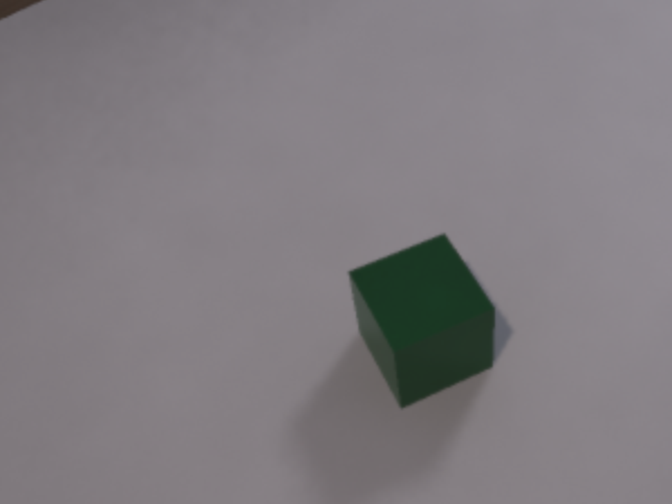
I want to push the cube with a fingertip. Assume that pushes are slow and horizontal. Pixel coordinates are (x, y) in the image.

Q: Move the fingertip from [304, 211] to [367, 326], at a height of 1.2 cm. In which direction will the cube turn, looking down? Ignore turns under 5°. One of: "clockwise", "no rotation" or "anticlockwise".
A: anticlockwise
